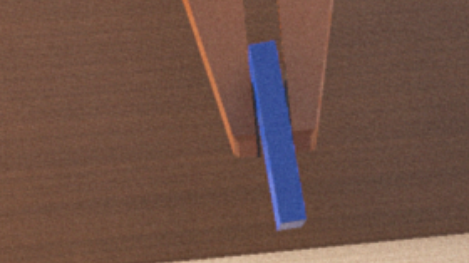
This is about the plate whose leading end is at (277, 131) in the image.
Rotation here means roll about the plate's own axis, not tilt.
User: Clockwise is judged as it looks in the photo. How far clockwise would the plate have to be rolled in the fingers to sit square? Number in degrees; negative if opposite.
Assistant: 5
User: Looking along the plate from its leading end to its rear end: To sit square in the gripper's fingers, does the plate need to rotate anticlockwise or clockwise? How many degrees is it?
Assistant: clockwise, 5 degrees
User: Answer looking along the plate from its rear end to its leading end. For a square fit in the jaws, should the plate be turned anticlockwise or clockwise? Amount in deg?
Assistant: anticlockwise, 5 degrees
